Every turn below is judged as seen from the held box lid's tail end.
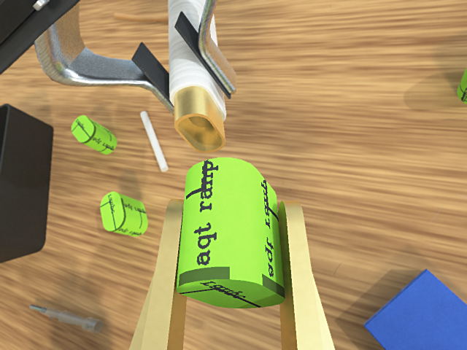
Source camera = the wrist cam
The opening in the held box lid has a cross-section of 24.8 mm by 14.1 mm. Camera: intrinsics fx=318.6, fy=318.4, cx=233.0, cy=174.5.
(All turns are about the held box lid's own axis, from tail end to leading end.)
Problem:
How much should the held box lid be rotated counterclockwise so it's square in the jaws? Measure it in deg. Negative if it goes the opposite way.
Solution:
-27
